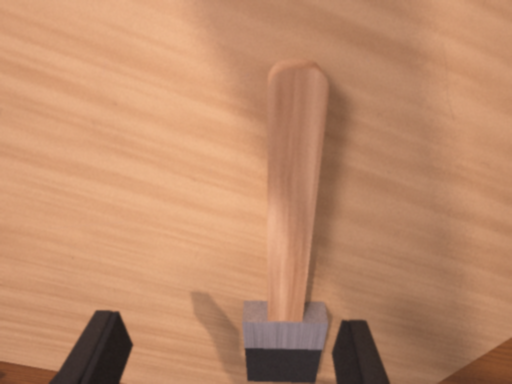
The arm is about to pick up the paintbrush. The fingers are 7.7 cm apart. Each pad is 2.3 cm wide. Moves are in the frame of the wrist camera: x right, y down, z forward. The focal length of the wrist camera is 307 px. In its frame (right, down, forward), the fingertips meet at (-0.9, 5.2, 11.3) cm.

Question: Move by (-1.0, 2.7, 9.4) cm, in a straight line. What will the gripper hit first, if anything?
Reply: The paintbrush

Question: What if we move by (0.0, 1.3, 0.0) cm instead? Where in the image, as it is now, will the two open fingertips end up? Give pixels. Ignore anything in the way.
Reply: (127, 363) and (335, 372)

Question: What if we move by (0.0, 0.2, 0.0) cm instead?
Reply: (127, 335) and (335, 343)

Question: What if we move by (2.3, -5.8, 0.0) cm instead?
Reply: (189, 172) and (398, 178)

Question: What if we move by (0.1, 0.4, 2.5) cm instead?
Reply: (151, 313) and (323, 319)

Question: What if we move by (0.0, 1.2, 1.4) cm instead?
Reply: (141, 342) and (327, 349)

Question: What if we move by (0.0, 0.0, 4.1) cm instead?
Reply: (161, 292) and (314, 298)
